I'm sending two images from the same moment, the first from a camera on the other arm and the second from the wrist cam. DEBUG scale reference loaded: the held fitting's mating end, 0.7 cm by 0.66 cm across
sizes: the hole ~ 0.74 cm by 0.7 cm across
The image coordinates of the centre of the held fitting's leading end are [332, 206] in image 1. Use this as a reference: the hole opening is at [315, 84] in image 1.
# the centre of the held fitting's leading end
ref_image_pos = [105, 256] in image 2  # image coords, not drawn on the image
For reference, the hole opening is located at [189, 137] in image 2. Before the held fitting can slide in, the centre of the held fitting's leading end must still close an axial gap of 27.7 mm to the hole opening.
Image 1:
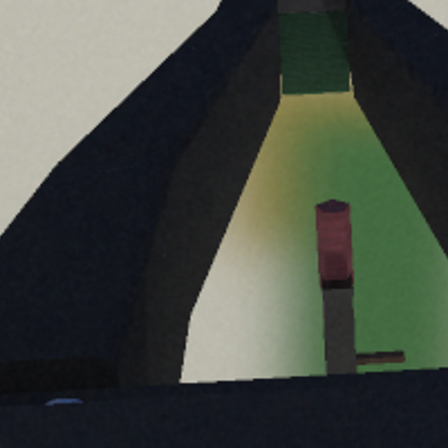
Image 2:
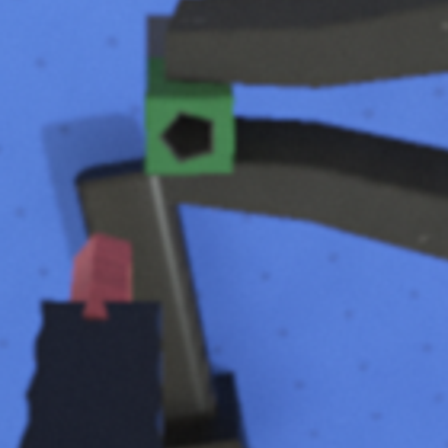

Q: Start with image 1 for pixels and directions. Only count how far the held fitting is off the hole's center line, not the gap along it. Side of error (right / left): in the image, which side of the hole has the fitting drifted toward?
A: Right
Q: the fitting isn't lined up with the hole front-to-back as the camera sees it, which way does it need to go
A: forward, toward the camera
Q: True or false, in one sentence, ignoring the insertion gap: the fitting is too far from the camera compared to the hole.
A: True, it is too far from the camera.
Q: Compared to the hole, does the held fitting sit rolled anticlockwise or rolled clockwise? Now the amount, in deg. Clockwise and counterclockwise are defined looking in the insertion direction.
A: 0°
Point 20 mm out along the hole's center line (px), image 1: [321, 191]
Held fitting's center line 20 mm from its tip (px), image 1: [337, 303]
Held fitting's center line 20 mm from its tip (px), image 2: [98, 360]
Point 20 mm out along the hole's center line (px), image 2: [194, 208]
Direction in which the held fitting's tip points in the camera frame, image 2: [0.00, -0.30, 0.95]
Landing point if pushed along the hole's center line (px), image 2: [112, 151]
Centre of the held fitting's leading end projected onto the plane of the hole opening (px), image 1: [325, 68]
